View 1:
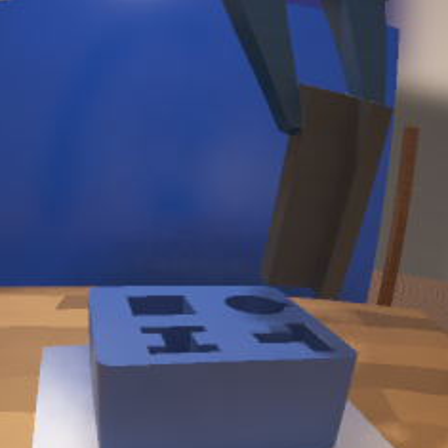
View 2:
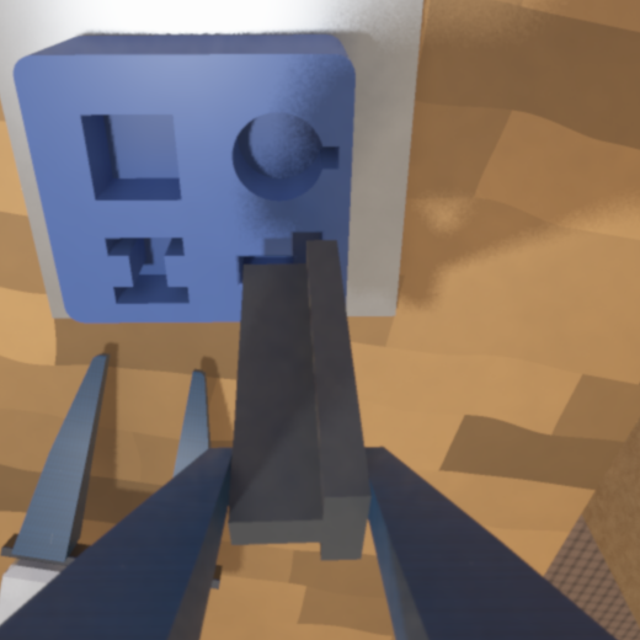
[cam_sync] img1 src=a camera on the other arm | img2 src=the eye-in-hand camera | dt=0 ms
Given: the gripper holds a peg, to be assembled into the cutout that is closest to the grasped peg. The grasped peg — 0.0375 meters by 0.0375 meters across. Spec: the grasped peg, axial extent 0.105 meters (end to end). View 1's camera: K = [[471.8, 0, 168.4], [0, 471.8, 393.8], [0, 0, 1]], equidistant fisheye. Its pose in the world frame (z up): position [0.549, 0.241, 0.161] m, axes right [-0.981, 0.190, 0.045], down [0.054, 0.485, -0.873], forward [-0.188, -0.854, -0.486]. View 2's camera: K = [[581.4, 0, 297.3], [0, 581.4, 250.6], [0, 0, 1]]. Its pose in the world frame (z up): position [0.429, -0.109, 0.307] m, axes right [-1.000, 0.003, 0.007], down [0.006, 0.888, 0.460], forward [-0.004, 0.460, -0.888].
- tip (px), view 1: (294,281)
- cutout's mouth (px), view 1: (289,336)
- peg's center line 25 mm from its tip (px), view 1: (305,240)
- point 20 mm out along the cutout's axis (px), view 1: (294,301)
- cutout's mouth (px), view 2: (280,270)
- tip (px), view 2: (290,276)
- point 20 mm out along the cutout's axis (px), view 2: (279,293)
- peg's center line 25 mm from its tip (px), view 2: (291,320)
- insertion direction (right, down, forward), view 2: [-0.01, -0.46, 0.89]
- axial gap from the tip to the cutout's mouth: 27.7 mm
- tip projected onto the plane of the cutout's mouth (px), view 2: (290,245)
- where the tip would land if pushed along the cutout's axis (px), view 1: (287,327)
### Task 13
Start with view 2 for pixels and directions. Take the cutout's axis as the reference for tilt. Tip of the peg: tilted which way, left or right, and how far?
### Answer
2° to the left
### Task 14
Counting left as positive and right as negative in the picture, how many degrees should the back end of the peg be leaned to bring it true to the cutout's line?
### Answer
2°
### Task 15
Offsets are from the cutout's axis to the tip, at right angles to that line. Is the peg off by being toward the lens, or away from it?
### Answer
Toward the lens, 13.2 mm.
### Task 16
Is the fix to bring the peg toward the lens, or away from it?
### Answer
Away from the lens, 13.2 mm.
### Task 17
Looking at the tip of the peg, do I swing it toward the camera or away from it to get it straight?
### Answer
Away
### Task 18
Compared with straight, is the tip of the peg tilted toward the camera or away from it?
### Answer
The tip is tilted 12° toward the camera.
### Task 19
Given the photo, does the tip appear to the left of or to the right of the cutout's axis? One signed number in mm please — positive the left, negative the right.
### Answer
-4.3
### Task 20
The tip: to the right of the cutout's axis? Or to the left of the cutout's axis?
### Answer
right
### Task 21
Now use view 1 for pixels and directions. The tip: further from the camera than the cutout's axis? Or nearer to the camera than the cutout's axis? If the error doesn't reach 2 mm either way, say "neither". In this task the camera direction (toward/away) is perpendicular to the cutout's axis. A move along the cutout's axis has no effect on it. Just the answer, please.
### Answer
further
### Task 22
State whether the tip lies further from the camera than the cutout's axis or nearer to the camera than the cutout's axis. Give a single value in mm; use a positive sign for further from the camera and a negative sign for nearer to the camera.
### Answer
13.8
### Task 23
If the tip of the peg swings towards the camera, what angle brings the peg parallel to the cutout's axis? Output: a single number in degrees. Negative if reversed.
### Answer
10
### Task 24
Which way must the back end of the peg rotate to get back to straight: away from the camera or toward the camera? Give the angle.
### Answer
Away from the camera, 10°
